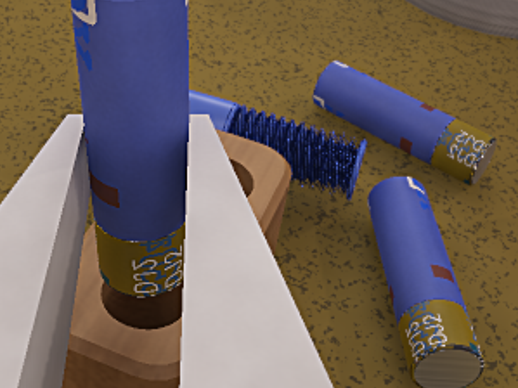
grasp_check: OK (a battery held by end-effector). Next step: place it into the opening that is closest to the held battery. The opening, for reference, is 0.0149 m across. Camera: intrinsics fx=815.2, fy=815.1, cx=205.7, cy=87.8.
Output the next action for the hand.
Swing the battery's rear end 6° right, pivoting on its tip. Shift the battery 0.6 mm right and 2.8 mm away from the camera. Then guide it straight in.
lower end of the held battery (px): (145, 263)
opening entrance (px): (146, 293)
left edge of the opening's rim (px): (101, 289)
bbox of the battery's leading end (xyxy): [99, 230, 191, 298]
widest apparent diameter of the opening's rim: 90 px
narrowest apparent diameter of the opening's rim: 70 px
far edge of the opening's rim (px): (149, 259)
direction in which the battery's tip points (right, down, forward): [0.00, 0.83, 0.56]
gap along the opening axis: 9.8 mm
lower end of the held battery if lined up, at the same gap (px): (150, 250)
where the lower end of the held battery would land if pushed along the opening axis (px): (141, 305)
